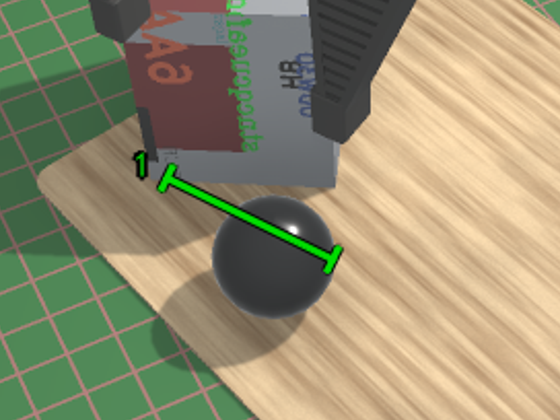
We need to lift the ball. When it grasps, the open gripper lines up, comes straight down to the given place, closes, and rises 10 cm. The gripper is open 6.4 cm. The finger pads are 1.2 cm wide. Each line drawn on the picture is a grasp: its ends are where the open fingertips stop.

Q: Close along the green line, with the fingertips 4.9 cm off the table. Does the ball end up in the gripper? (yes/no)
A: no
